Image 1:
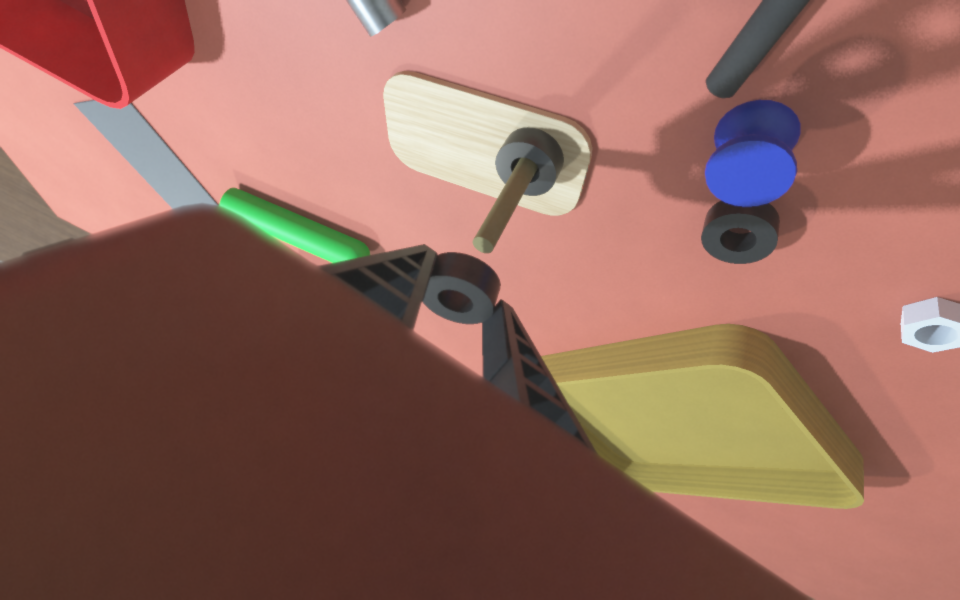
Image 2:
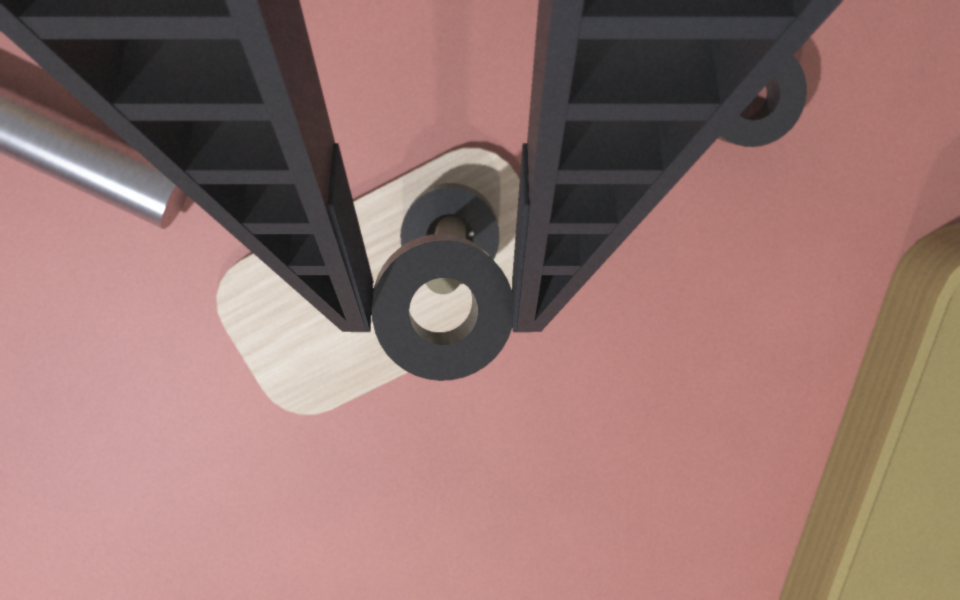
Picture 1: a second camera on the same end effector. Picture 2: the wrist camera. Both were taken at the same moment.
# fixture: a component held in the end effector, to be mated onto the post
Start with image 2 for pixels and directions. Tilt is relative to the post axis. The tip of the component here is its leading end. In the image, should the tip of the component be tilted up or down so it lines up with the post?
up
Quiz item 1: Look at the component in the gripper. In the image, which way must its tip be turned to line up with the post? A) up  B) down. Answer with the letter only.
A
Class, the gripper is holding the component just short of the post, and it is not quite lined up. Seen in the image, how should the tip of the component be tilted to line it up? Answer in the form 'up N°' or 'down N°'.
up 4.1°
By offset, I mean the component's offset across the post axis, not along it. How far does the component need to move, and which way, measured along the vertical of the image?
1.2 mm toward the top
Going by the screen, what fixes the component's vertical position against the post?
Bring it higher
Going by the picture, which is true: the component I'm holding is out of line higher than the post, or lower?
lower
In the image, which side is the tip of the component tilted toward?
Left
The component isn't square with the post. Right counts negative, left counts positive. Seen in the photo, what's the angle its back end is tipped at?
-6.5°
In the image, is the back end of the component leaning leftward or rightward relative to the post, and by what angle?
Rightward, 6.5°
